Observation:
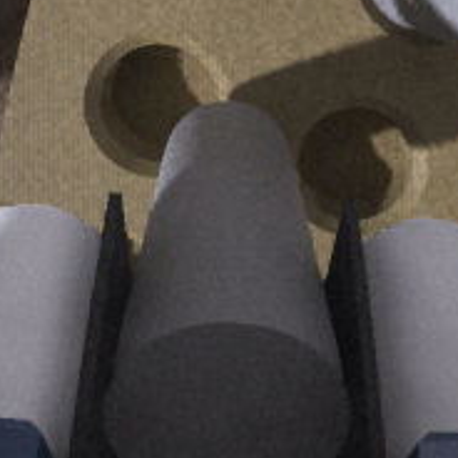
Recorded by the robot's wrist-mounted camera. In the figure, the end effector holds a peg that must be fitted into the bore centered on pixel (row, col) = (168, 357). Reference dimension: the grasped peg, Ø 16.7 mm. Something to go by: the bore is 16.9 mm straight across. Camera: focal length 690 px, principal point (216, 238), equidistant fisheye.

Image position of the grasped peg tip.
(227, 161)

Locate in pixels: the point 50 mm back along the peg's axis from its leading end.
(226, 412)

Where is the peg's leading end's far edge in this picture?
(242, 216)

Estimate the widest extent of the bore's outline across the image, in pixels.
119 px

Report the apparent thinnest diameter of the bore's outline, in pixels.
113 px

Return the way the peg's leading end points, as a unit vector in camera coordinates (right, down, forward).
[0.02, -0.44, 0.90]

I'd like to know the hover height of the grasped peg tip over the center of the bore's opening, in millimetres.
4.6 mm

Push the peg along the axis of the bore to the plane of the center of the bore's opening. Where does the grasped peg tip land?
(228, 152)

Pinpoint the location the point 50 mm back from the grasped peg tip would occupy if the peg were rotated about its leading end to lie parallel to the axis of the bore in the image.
(205, 363)

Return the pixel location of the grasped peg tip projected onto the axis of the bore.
(362, 178)

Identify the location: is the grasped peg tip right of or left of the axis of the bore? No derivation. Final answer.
Left

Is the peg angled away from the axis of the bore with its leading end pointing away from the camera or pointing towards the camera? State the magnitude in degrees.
Towards, 5°

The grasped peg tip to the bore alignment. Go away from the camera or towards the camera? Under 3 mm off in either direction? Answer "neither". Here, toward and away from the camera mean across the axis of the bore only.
Away

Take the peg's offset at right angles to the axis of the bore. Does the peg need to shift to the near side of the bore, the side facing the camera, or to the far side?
far
